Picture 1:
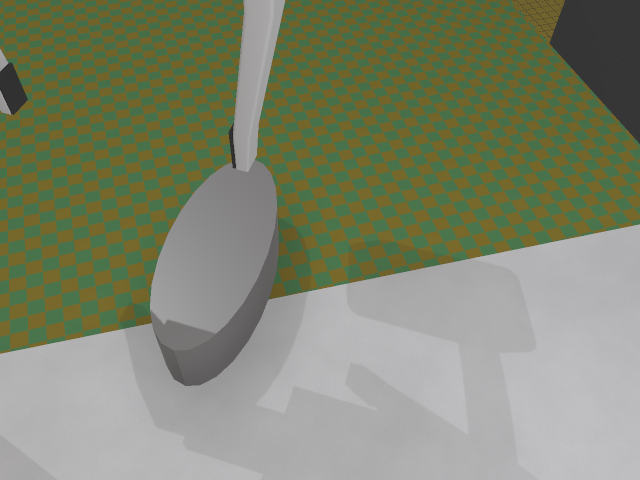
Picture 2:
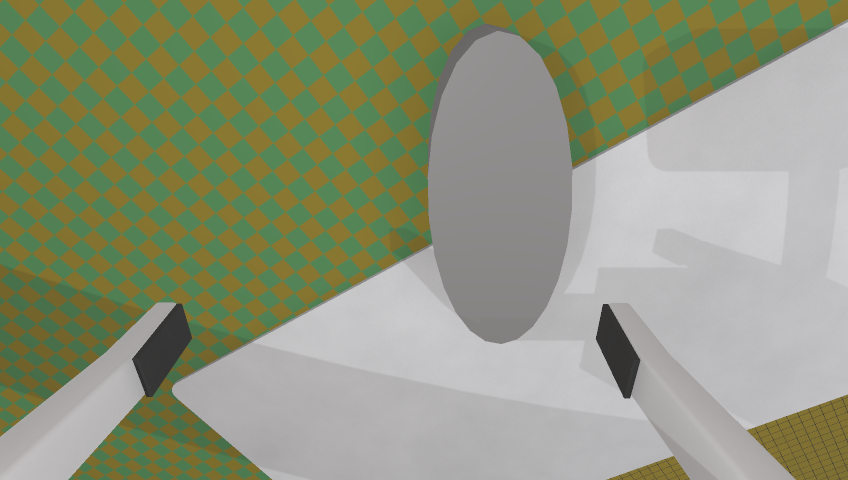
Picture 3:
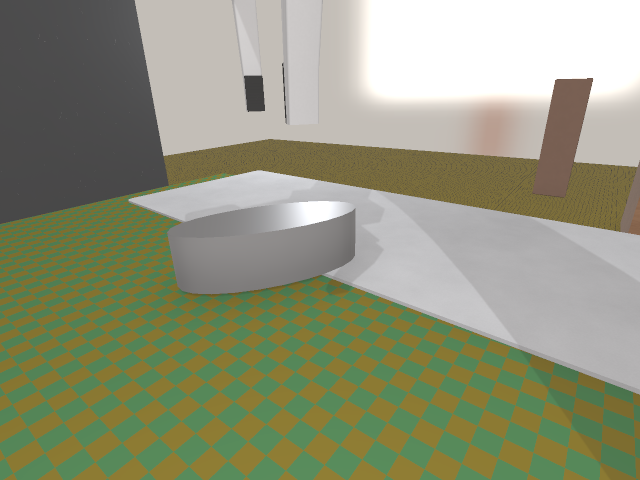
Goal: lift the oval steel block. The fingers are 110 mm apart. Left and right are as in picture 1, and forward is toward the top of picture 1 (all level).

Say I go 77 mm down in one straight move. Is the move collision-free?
No
